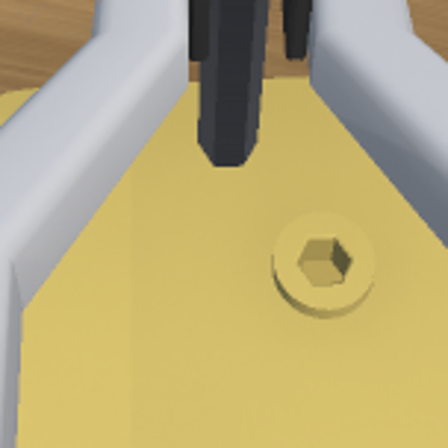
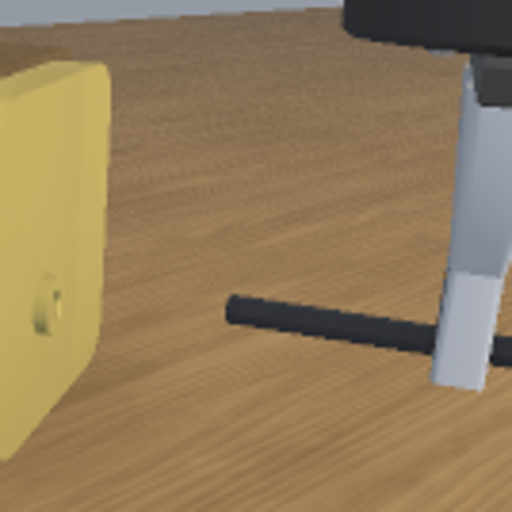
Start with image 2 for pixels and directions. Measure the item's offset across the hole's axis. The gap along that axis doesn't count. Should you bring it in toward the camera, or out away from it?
In toward the camera

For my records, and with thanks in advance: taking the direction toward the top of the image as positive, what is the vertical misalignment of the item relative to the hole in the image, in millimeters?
+4.4 mm

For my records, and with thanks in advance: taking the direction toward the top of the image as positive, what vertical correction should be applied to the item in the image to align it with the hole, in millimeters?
-4.4 mm

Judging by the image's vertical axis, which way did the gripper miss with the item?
Up

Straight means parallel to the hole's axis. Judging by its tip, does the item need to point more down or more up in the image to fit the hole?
down
